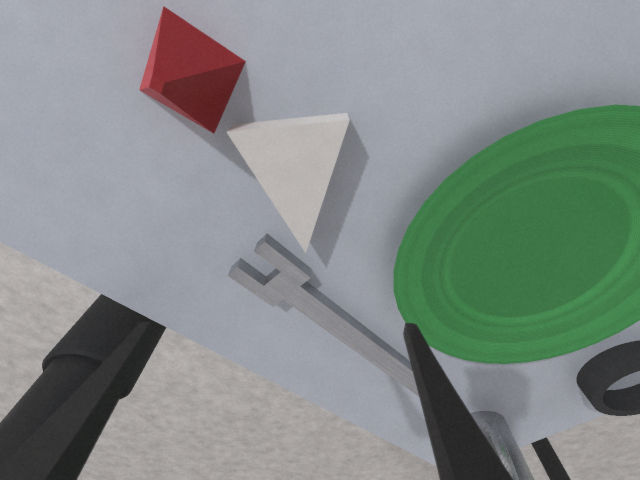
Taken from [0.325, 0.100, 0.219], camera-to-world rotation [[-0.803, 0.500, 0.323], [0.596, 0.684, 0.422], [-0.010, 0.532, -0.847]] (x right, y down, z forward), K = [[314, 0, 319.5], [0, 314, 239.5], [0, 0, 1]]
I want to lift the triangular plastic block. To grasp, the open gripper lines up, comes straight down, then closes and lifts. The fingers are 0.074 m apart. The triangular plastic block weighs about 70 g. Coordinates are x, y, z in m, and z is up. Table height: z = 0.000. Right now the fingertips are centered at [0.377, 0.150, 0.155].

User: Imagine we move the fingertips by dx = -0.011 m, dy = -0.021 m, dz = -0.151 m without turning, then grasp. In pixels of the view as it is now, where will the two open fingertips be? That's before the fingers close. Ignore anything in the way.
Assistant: [243, 127] and [354, 127]

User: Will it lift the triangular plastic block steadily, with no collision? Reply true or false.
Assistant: false
